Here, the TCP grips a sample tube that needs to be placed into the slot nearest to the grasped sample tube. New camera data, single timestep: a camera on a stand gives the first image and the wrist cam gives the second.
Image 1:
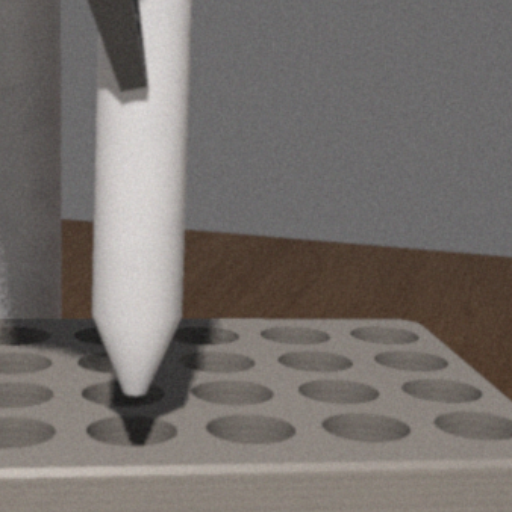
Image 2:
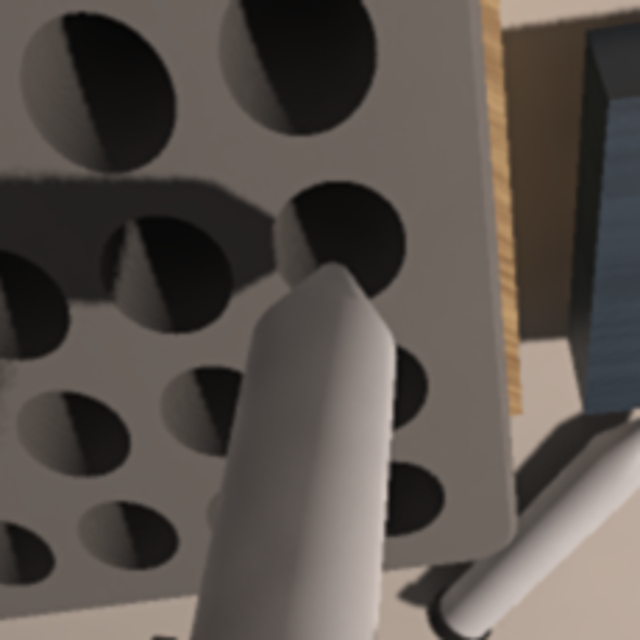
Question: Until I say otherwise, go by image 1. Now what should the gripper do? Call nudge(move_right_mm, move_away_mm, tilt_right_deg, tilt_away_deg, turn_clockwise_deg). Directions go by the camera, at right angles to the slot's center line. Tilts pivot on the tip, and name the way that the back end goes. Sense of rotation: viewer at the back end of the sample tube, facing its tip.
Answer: nudge(-0.5, -0.8, 0, -4, 0)
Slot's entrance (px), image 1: (131, 430)
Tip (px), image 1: (134, 392)
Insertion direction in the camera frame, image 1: [-0.04, 0.97, 0.23]
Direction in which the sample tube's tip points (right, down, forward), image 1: [-0.04, 0.99, 0.16]
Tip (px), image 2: (333, 278)
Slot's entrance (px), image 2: (338, 247)
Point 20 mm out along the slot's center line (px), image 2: (338, 322)
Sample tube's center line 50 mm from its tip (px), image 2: (301, 509)
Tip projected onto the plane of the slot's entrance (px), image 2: (333, 244)
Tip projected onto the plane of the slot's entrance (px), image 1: (134, 429)
